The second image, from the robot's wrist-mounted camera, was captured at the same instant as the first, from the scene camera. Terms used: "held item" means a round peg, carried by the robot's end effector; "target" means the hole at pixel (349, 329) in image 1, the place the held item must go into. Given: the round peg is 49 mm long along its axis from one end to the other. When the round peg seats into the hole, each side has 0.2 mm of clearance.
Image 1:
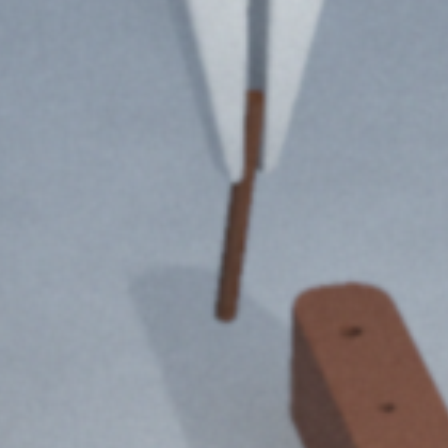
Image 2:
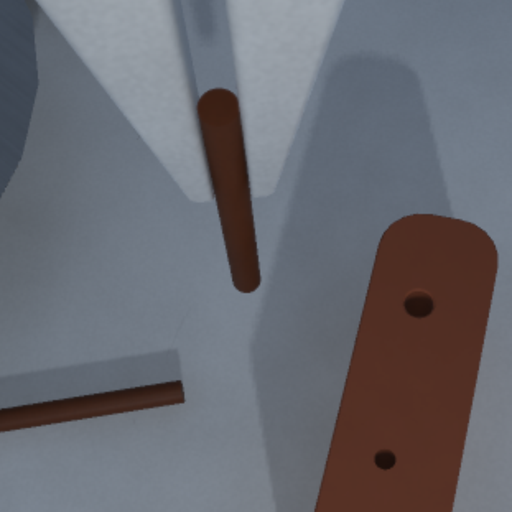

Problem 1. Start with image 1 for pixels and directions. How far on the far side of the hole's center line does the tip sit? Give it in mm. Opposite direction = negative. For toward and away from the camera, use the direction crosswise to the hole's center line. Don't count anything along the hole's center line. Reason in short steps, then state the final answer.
Image 1: tip at (225, 315), hole at (349, 329)
Image 2: tip at (246, 279), hole at (418, 303)
Let g be the gap along the axis, d the offset away from image 1's camera, and s the offset to the right in image 1
s ≈ -22.9 mm
In image 1 it looks 1.8 mm out along the axis: 0.84 g + 0.54 d + 0.01 s = 1.8
In image 2 it looks -0.8 mm out along the axis: 0.44 g + 0.86 d - 0.25 s = -0.8
Solving: g = 10.9 mm, d = -13.1 mm
=> -13.1

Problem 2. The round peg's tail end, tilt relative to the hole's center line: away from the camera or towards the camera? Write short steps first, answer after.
Tip at (225, 315)
30 mm back along its center line: (242, 182)
If it were straight, that would be at (228, 173)
The difference has a component of 7.4 px towards the camera
At about 2.85 px/mm, that's 7.4 / 2.85 = 2.6 mm
Its tail end leans asin(2.6 / 30) = 5° that way, so its tip points away from the camera
=> towards

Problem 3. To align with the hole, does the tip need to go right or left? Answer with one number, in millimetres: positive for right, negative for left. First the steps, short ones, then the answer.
Tip at (225, 315), hole at (349, 329)
Gap along the axis ≈ 11.1 mm
Pushed straight in, it lands at (224, 366)
Its miss has a component of 123.8 px left
Scale that way ≈ 5.41 px/mm
Offset = 123.8 / 5.41 = 22.9 mm
=> 22.9
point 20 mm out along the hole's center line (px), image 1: (352, 238)
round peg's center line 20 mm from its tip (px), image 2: (237, 225)
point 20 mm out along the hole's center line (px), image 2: (430, 240)
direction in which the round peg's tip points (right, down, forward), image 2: [0.03, 0.26, 0.97]
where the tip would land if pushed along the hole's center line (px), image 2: (253, 311)

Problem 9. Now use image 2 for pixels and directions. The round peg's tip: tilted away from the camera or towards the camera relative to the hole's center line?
away

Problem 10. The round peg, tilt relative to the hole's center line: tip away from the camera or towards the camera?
away
